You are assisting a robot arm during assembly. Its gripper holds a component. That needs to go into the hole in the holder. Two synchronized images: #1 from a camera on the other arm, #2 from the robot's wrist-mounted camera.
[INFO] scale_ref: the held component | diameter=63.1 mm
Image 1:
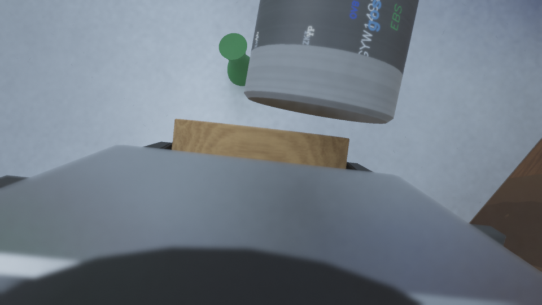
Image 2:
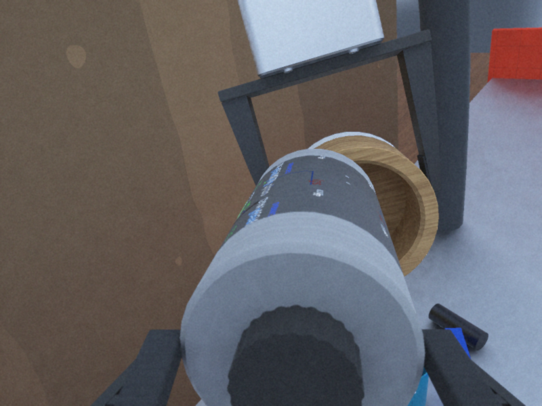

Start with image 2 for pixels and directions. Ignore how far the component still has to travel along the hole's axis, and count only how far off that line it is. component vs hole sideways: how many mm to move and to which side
21.3 mm, right
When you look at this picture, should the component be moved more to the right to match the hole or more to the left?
right
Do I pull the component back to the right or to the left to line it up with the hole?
right
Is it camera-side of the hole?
Yes.
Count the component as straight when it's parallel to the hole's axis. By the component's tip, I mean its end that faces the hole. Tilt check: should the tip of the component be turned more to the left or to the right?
left
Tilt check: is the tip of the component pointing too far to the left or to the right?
right
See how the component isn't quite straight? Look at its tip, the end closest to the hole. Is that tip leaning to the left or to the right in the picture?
Right
